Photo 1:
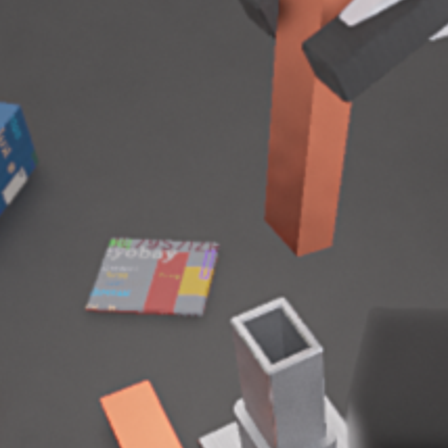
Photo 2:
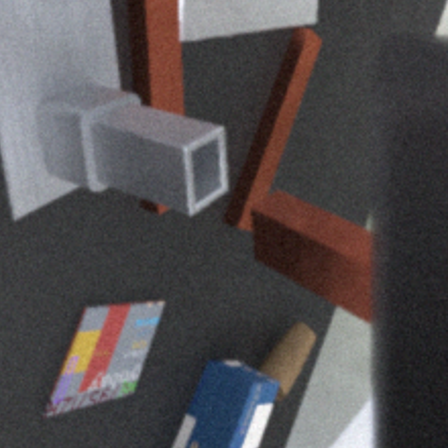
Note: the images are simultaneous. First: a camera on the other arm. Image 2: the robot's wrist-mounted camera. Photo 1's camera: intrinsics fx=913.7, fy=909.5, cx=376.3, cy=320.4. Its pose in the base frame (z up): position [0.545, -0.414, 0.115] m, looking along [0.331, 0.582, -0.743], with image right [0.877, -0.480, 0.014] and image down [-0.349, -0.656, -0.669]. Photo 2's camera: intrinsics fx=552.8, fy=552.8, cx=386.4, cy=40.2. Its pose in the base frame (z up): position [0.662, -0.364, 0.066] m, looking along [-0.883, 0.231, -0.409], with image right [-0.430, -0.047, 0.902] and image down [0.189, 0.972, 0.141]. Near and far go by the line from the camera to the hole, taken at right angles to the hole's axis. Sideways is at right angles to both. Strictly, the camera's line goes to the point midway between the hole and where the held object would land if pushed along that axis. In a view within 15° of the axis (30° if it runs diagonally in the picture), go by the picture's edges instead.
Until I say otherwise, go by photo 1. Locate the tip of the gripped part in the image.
(297, 232)

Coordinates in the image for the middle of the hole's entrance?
(275, 333)

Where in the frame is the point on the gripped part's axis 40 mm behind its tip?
(319, 8)

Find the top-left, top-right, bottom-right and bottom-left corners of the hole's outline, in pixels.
(242, 320), (279, 305), (310, 346), (272, 363)

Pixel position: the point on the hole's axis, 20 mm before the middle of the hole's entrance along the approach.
(267, 254)

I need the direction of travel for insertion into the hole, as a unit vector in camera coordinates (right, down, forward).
[-0.01, 0.67, 0.74]

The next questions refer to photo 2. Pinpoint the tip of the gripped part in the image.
(266, 224)

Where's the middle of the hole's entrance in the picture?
(208, 170)

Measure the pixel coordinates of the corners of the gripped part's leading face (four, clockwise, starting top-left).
(250, 207), (278, 189), (281, 239), (254, 259)

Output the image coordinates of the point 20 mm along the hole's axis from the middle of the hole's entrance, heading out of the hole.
(289, 195)

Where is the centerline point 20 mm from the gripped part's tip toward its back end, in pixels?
(353, 268)

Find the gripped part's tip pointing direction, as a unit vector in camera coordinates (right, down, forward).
[-0.83, -0.18, 0.53]

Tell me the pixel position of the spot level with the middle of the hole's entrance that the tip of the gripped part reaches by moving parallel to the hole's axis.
(184, 196)

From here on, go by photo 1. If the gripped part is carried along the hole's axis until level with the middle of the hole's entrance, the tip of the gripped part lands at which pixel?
(302, 311)

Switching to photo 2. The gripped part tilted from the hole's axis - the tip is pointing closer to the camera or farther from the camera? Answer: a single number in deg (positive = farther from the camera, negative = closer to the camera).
6.4

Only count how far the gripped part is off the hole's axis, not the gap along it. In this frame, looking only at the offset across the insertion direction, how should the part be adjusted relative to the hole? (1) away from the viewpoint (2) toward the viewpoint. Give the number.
1

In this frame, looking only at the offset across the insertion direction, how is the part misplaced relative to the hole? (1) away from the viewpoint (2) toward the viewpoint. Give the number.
2
